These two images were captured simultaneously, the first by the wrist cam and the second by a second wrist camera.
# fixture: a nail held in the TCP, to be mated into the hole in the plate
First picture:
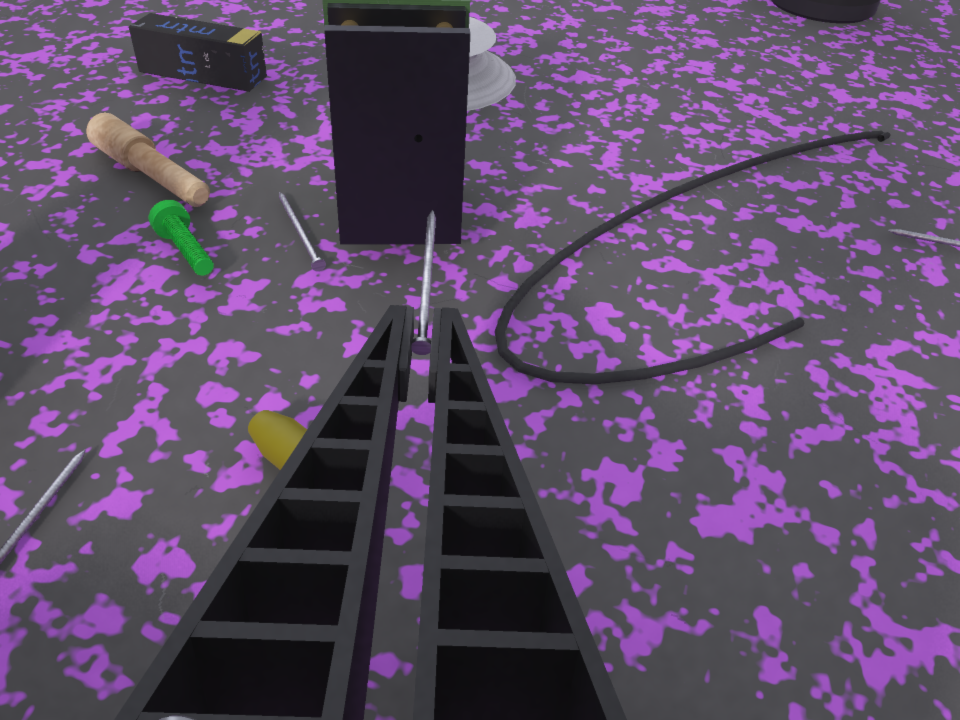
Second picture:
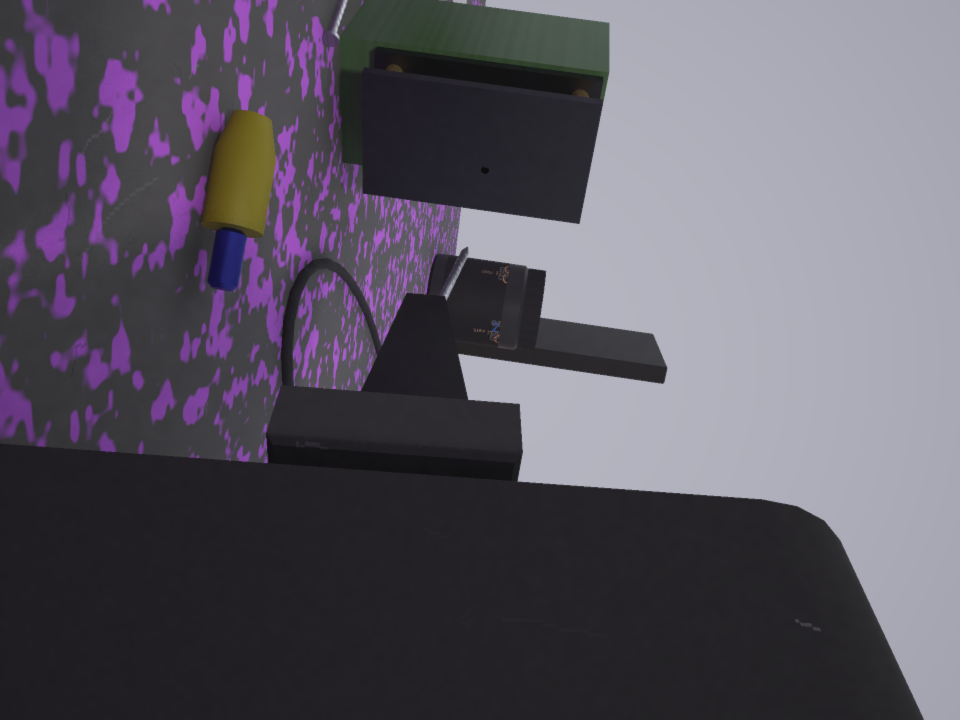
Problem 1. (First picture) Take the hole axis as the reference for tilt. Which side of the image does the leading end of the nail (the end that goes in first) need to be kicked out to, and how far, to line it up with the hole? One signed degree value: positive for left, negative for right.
5.8°
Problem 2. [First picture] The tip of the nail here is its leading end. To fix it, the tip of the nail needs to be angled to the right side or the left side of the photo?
It needs to be angled to the left side.
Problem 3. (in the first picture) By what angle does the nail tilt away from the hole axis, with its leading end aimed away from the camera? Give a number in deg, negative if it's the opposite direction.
-5.1
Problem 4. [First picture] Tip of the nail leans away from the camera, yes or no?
No
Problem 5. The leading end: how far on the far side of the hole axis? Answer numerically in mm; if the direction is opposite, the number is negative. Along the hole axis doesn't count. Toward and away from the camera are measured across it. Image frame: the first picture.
0
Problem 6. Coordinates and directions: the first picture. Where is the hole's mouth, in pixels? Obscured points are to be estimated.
[418, 138]
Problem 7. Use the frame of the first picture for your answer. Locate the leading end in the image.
[432, 210]
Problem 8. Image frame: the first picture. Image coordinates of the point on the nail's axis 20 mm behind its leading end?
[427, 267]
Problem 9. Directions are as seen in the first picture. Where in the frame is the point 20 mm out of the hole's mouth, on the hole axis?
[421, 176]
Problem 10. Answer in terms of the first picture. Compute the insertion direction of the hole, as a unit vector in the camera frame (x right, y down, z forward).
[-0.09, -0.68, 0.73]
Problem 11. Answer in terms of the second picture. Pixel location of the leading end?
[467, 247]
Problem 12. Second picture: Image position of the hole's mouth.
[484, 170]
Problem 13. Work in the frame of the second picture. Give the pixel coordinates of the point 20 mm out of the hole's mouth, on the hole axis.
[475, 207]
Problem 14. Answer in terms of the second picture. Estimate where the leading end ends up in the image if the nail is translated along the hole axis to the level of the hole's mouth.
[484, 176]
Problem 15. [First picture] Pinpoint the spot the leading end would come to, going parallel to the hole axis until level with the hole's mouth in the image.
[426, 138]
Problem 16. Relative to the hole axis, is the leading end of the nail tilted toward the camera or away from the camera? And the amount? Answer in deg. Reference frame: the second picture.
4.7 deg away
